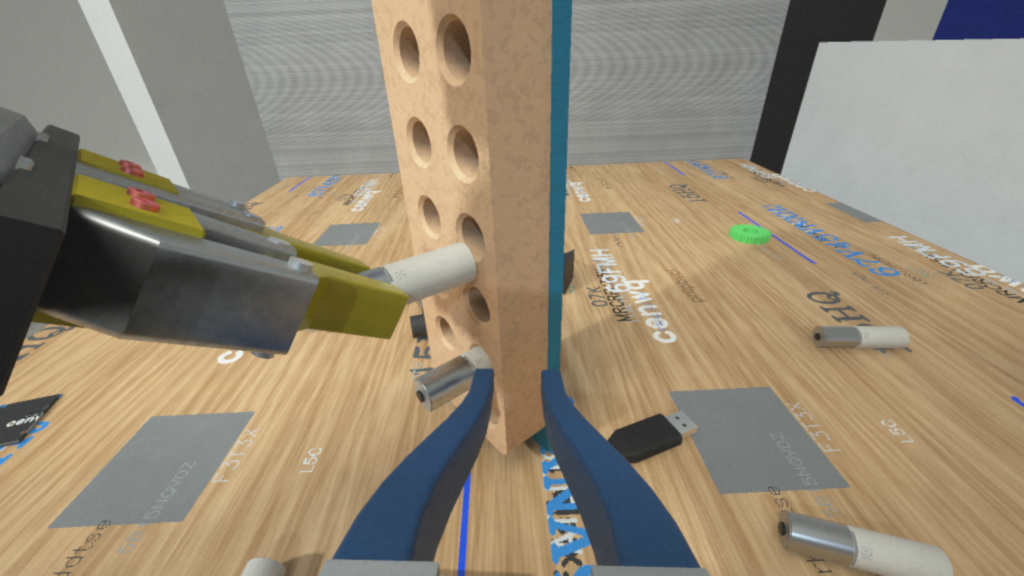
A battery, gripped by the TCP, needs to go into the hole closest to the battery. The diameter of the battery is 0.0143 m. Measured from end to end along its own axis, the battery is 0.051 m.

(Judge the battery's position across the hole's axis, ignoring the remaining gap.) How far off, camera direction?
1.6 mm too far from the camera.
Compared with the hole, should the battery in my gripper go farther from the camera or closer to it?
It should go closer to the camera.
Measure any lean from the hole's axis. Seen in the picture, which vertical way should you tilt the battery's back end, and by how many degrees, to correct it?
Down, 2°
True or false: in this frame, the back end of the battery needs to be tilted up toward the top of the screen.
False
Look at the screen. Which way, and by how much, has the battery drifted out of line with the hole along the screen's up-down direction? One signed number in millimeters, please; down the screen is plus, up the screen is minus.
+7.3 mm
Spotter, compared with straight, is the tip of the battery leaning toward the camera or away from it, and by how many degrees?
Toward the camera, 2°
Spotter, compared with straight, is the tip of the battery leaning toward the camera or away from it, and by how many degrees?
Toward the camera, 2°
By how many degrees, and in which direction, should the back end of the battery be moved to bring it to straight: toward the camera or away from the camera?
2°, toward the camera
